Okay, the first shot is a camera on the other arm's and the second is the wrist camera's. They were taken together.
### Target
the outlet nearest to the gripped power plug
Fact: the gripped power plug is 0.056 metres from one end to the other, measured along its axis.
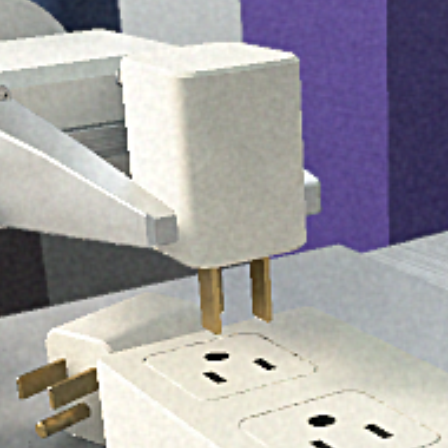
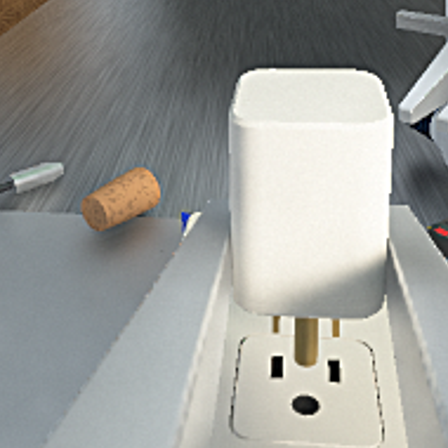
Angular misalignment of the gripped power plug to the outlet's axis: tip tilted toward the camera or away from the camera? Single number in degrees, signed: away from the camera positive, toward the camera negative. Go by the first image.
0

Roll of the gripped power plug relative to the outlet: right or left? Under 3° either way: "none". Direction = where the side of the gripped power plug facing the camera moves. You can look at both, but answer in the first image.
none

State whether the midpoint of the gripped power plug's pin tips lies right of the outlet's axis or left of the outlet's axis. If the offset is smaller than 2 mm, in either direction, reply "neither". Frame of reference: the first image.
neither

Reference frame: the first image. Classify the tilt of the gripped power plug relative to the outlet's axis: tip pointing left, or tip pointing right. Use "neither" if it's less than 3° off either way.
neither
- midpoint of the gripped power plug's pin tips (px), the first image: (226, 318)
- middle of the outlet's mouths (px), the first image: (228, 364)
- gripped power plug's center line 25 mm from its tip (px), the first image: (218, 207)
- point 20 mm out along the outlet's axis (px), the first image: (222, 278)
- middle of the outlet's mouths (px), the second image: (305, 385)
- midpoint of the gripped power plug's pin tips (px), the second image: (305, 342)
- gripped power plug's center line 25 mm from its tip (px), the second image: (307, 237)
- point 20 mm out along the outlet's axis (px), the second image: (306, 305)
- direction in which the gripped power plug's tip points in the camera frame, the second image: [0.03, 0.95, 0.30]
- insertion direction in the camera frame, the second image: [0.03, 0.95, 0.30]
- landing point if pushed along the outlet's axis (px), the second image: (304, 384)
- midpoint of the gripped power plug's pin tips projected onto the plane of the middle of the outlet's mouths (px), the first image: (229, 364)

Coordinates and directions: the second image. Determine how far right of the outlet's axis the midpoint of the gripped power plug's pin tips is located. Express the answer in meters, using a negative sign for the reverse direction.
-0.0002

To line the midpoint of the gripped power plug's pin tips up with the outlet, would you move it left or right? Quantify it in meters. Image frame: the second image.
0.0002 m right

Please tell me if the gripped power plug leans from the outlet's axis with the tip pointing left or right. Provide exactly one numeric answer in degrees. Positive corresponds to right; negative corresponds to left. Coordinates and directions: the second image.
0
